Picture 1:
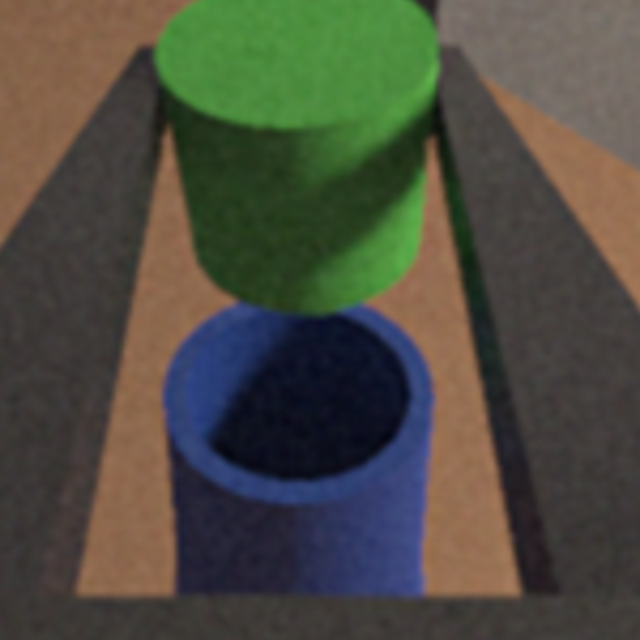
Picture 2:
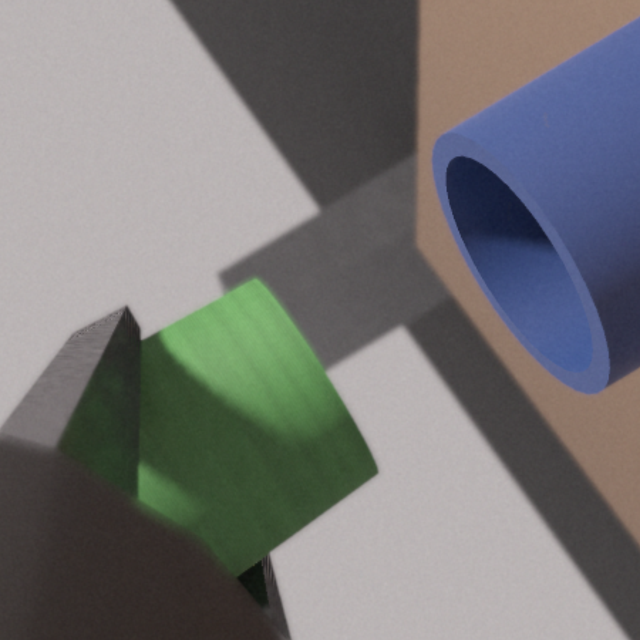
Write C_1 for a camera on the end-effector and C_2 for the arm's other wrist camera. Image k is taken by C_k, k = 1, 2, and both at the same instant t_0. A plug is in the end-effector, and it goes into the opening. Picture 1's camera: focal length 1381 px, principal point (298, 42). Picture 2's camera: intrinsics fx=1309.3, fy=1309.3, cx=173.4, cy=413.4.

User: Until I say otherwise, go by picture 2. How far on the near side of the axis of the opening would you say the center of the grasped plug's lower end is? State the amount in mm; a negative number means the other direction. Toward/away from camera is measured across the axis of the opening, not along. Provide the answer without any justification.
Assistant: 0.2
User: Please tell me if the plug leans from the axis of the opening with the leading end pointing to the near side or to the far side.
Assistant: near side
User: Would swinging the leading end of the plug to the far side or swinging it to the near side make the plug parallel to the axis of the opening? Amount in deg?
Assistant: 3° to the far side
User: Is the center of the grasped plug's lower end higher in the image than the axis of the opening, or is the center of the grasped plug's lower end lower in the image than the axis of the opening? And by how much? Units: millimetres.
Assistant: 1.0 mm higher
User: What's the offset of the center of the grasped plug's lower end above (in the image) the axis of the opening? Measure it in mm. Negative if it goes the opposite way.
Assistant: 1.0
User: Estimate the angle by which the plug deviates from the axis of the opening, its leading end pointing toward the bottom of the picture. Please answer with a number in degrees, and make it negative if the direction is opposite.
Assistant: -1
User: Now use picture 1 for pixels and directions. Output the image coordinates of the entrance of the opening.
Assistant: (298, 388)
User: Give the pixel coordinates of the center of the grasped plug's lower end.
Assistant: (306, 234)
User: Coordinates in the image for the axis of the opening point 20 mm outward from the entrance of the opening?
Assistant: (298, 277)
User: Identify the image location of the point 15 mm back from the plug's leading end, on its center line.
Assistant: (301, 132)
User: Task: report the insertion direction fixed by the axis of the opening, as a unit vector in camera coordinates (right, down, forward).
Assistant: [0.00, 0.82, 0.57]
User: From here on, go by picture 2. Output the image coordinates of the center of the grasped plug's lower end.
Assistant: (315, 376)
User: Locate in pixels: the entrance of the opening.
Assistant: (515, 265)
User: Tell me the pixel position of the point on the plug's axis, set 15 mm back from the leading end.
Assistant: (207, 445)
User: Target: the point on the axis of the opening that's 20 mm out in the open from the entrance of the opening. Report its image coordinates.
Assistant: (370, 353)
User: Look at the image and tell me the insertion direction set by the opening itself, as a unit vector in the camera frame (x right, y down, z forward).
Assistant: [0.86, -0.51, 0.03]
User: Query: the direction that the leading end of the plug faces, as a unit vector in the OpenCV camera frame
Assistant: [0.85, -0.53, -0.02]
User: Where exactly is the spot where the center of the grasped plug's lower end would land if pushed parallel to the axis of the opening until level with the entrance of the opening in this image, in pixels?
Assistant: (511, 258)
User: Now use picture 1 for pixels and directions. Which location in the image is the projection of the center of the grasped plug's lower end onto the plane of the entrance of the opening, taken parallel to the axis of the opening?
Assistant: (305, 387)
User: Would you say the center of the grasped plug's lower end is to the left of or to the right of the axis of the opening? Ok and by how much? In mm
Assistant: 0.9 mm right
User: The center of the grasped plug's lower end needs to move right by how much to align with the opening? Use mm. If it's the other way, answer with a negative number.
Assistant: -0.9
